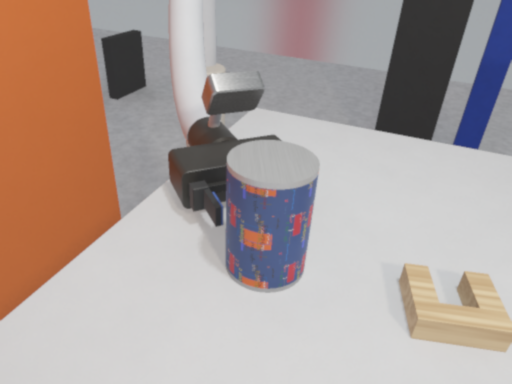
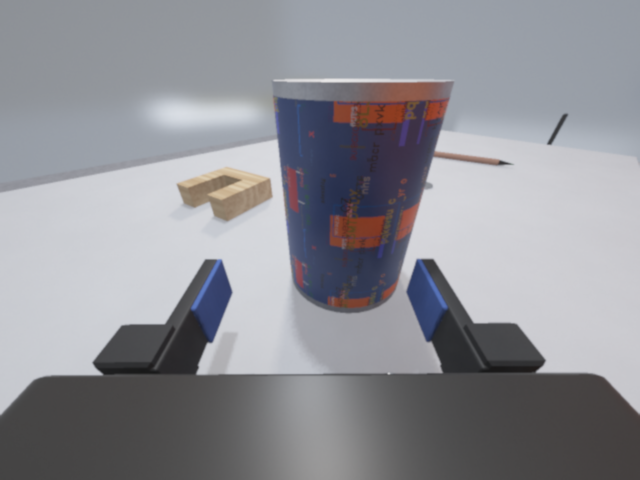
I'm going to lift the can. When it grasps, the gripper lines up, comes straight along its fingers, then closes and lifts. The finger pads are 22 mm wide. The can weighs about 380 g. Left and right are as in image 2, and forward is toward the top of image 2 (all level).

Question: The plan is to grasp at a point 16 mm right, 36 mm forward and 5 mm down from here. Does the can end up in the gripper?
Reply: Yes
